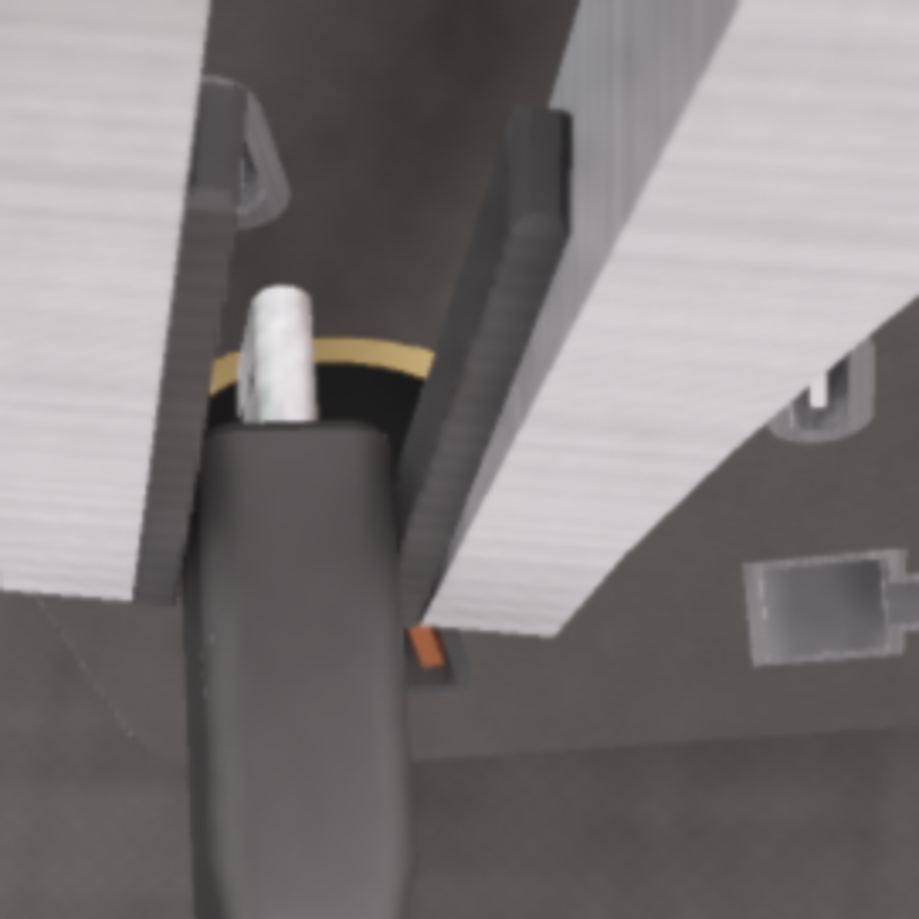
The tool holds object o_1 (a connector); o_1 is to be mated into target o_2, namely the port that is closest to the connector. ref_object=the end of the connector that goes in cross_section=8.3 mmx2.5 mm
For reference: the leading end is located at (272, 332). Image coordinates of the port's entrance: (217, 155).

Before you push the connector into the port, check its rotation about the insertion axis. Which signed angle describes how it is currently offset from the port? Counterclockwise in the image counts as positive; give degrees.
-19°
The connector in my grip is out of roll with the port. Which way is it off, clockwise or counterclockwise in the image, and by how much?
Clockwise, by 19°.
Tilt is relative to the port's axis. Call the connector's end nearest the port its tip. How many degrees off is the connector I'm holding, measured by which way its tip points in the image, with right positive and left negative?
-4°
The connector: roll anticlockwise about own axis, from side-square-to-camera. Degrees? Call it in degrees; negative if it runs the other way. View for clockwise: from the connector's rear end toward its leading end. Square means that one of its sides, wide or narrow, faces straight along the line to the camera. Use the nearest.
-8
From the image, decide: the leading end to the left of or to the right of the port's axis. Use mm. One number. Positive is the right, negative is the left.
3
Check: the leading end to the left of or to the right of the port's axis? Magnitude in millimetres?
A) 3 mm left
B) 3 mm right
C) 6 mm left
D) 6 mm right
B
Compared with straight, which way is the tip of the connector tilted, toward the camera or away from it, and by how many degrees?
Toward the camera, 5°
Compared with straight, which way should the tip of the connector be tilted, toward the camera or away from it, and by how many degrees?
Away from the camera, 5°
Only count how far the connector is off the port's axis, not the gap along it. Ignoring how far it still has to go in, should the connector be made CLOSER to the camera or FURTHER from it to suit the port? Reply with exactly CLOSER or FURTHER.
FURTHER
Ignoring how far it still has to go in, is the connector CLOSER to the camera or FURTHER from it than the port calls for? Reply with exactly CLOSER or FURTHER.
CLOSER
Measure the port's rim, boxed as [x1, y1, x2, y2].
[169, 93, 264, 214]
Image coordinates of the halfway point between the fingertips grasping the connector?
(276, 570)
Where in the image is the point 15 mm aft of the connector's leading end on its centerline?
(289, 653)
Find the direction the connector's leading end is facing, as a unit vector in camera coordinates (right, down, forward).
[-0.01, -0.95, 0.30]
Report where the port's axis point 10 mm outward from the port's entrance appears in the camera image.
(210, 339)
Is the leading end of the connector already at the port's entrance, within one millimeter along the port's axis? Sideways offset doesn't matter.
No
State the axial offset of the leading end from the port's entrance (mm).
11
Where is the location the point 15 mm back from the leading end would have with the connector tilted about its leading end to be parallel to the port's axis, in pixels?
(263, 640)
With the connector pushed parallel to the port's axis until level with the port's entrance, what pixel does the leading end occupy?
(278, 135)
